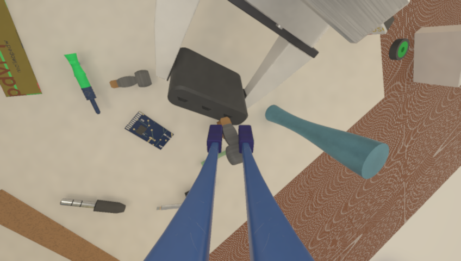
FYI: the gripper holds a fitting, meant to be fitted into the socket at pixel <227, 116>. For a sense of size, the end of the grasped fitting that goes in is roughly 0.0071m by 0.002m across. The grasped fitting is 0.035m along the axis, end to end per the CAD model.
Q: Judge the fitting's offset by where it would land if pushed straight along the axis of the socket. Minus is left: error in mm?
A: -2.8 mm
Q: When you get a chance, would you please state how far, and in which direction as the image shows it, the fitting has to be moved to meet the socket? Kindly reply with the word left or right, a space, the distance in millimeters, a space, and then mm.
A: right 2.8 mm
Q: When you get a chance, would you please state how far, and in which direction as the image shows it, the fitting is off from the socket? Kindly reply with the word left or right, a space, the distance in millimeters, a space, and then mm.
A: left 2.8 mm
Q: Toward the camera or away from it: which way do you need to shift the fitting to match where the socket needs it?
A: Away
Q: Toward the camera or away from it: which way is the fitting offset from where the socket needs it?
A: Toward
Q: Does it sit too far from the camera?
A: No.
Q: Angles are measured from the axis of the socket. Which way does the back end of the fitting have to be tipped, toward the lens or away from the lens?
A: Toward the lens
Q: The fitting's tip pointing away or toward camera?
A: toward
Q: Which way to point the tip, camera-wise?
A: Away from the camera.
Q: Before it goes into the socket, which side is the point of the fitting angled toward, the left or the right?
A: It's angled toward the left.
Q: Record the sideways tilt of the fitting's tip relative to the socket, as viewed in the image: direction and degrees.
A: Left, 14°
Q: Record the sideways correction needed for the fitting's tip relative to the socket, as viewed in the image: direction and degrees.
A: Right, 14°
